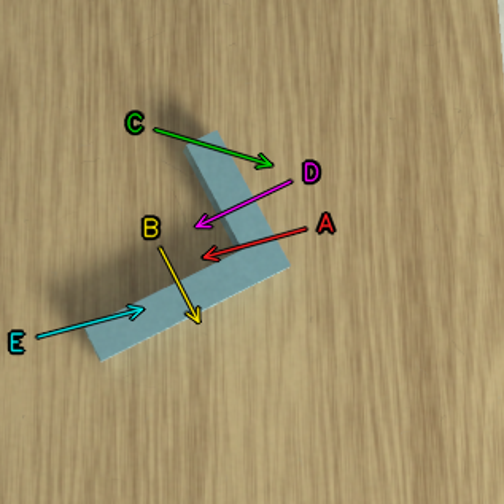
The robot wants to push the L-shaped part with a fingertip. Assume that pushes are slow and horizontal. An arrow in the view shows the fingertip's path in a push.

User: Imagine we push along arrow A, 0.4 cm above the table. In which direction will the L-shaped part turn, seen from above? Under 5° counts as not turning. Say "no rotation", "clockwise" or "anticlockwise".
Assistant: no rotation
